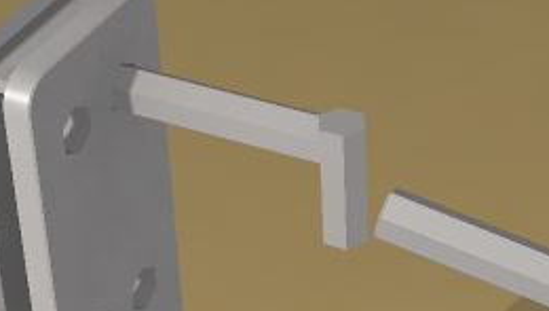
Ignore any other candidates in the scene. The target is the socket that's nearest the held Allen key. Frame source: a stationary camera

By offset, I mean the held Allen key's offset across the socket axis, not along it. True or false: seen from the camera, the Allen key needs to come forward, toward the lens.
False

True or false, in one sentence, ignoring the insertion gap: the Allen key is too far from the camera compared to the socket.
False, it is not too far from the camera.

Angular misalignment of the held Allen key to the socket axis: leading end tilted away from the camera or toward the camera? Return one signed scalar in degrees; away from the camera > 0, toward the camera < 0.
-16

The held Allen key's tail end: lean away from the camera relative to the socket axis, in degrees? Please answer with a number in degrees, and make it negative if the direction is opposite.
16

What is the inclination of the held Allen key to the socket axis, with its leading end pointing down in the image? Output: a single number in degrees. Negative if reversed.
-7
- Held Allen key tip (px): (383, 210)
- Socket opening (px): (77, 130)
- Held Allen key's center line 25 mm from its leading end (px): (514, 263)
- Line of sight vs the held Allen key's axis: 84°
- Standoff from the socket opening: 66 mm
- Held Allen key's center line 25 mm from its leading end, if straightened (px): (513, 246)
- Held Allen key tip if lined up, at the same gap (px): (389, 215)
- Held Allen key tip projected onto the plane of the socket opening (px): (69, 125)
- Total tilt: 17°
